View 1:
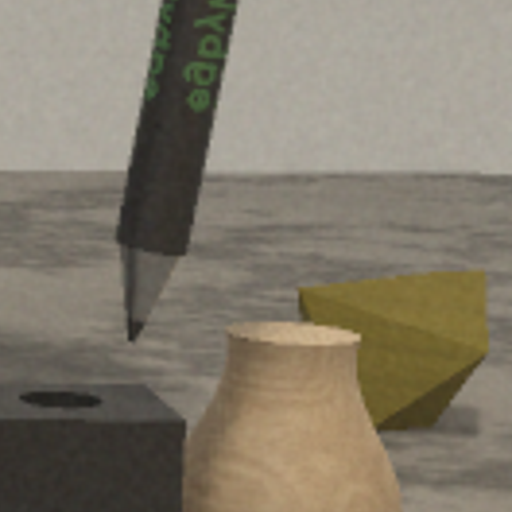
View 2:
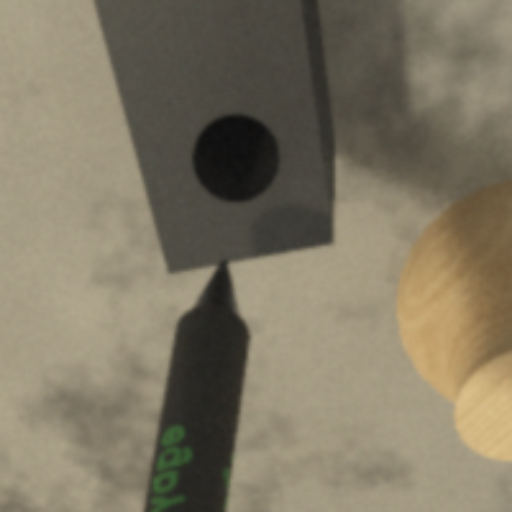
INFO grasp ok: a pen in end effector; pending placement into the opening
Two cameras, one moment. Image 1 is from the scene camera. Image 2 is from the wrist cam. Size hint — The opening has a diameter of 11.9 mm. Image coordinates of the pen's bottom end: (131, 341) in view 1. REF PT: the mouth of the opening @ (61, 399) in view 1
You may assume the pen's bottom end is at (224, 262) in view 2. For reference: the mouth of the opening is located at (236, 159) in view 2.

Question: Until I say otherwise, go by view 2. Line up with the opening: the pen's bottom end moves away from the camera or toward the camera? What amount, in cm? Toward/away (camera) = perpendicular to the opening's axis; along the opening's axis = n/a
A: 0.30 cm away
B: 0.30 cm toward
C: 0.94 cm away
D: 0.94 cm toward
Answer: D
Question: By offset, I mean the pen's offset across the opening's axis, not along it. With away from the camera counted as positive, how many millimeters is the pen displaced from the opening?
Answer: 9.4 mm
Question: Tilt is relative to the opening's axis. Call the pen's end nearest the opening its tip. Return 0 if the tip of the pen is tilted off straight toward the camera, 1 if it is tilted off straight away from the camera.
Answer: 0
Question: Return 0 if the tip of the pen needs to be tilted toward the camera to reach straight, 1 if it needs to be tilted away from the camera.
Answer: 1
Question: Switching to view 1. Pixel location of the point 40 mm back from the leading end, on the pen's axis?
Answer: (188, 56)
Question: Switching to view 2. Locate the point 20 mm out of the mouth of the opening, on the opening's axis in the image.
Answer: (227, 245)
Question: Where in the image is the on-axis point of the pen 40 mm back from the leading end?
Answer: (187, 493)
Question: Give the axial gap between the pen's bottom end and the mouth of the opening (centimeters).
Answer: 0.88 cm
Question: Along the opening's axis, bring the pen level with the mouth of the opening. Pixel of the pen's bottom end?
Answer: (227, 226)
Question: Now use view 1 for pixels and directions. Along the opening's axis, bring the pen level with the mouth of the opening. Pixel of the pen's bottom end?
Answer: (128, 404)
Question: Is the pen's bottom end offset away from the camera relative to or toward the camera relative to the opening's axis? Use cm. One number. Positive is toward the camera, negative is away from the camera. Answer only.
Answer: 0.11
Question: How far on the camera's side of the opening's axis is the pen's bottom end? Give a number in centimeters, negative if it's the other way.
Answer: 0.11
